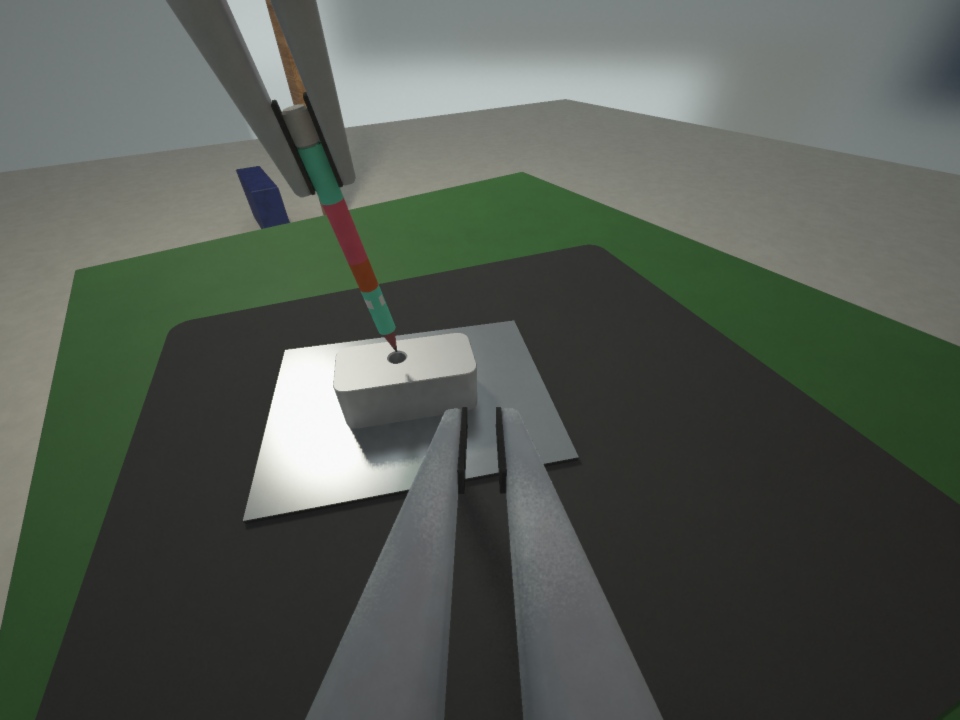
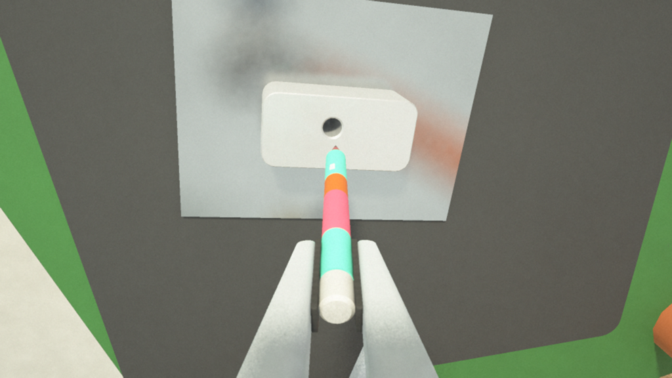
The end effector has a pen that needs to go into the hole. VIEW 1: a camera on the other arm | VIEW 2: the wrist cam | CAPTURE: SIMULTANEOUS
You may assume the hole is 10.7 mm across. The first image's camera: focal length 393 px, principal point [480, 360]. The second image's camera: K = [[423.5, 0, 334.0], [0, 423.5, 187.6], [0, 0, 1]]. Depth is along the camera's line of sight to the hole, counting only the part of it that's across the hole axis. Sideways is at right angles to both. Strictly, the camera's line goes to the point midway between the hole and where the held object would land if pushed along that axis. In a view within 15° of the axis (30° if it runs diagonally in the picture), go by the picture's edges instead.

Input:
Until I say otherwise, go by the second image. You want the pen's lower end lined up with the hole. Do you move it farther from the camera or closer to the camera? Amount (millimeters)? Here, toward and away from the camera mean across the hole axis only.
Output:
6.3 mm closer
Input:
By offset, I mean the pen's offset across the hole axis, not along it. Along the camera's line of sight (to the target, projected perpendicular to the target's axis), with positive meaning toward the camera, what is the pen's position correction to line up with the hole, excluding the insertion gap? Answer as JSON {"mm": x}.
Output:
{"mm": 6.3}
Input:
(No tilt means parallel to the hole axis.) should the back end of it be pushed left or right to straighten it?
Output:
right
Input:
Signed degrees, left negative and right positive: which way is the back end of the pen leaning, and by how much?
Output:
-9°
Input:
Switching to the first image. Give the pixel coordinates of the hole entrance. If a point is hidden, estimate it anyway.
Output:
[397, 357]
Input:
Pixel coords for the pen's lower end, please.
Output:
[396, 351]
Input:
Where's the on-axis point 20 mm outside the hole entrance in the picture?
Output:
[392, 331]
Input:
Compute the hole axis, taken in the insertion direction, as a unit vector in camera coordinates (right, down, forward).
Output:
[0.00, 0.75, 0.66]
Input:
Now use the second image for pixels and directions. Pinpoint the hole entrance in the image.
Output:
[332, 128]
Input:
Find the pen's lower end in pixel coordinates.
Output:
[335, 146]
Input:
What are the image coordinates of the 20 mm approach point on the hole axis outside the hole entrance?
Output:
[338, 138]
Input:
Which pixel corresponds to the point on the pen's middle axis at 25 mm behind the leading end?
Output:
[335, 164]
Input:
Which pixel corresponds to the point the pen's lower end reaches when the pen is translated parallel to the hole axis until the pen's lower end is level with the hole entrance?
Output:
[332, 140]
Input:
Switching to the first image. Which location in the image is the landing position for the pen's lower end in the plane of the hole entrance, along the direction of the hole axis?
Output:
[399, 364]
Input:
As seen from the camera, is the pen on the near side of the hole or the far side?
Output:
near
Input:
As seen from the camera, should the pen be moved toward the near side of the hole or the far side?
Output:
far
